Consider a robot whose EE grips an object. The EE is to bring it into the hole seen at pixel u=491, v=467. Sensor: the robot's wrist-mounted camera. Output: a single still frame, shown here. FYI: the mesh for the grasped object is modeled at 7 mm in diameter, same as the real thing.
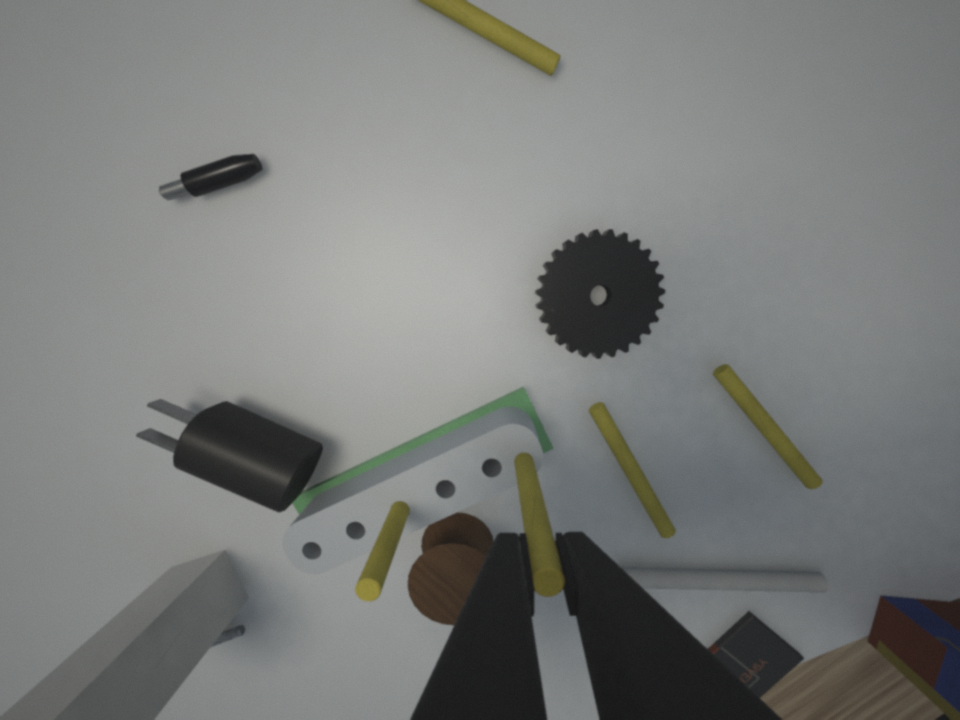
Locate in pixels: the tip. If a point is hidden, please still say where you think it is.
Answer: [523, 461]
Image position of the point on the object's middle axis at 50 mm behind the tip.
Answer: [539, 540]
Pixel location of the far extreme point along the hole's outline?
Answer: [492, 477]
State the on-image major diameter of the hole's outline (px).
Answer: 20 px
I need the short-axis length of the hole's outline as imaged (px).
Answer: 19 px
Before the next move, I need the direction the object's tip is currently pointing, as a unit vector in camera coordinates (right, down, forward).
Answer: [0.00, -0.17, 0.99]
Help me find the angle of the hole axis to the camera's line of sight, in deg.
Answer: 23.2°
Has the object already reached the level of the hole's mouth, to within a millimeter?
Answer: Yes
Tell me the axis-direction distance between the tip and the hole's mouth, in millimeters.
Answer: 0.1 mm
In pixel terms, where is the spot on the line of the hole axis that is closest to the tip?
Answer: [491, 468]
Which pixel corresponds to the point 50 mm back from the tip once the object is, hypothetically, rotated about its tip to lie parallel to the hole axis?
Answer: [539, 540]
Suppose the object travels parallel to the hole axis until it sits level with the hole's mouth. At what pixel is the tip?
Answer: [523, 461]
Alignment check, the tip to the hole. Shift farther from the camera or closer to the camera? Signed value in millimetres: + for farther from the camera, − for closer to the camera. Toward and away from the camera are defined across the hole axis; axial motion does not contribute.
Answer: 1.4
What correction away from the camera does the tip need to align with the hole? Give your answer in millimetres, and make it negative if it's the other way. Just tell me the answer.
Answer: 1.4
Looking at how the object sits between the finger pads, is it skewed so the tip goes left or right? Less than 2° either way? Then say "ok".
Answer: ok
